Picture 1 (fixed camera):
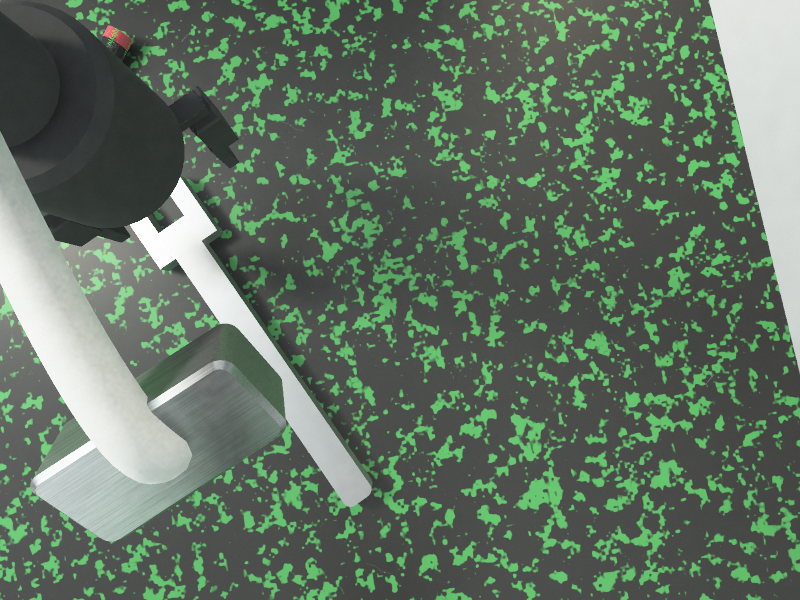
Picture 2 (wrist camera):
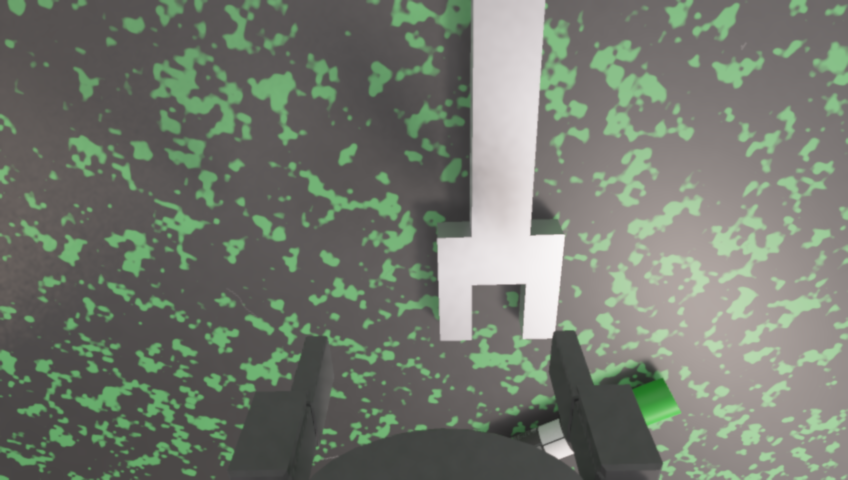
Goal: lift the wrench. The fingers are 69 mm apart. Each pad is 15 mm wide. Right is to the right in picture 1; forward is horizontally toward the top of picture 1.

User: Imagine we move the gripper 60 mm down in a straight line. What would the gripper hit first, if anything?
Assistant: The wrench
